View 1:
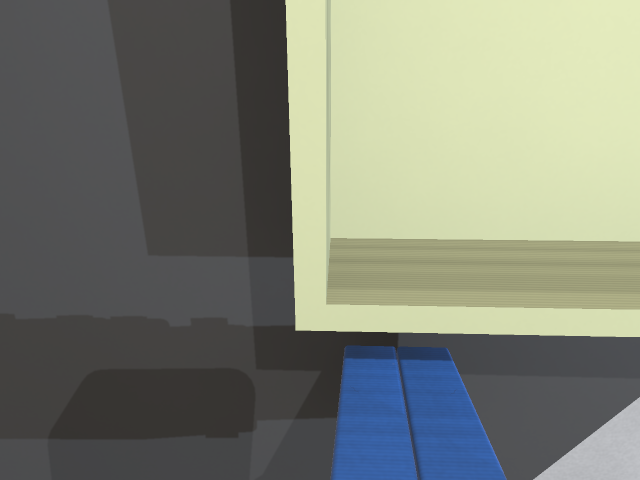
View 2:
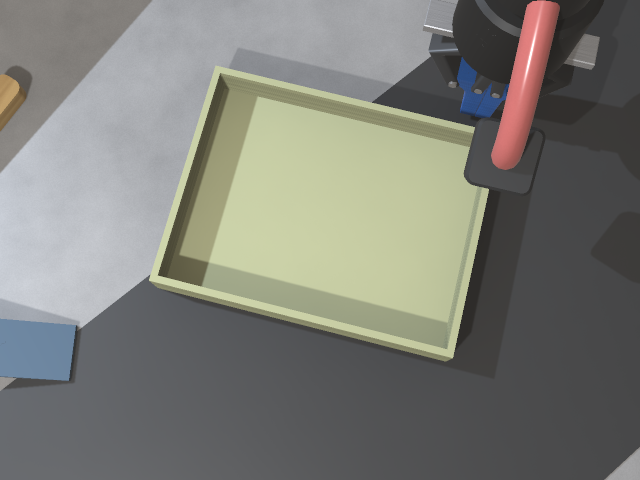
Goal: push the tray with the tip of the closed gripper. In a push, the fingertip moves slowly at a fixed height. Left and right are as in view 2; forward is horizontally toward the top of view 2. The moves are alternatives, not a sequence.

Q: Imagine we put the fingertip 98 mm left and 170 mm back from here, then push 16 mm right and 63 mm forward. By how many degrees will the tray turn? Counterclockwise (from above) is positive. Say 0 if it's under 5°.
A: 6

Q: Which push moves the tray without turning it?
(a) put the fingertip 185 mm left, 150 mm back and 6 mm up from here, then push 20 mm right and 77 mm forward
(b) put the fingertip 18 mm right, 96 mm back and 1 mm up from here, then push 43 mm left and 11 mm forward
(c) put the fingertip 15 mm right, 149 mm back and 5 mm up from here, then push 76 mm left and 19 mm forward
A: (b)

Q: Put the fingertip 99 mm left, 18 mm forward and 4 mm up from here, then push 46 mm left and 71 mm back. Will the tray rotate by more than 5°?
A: Yes

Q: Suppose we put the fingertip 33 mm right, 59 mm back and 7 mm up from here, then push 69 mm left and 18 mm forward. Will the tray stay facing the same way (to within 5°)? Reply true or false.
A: false

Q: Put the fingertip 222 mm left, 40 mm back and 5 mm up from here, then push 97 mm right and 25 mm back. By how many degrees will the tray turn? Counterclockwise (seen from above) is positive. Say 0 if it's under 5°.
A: 0

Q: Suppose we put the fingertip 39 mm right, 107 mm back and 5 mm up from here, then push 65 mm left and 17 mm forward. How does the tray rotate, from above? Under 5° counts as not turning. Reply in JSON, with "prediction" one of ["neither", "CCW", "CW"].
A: {"prediction": "neither"}
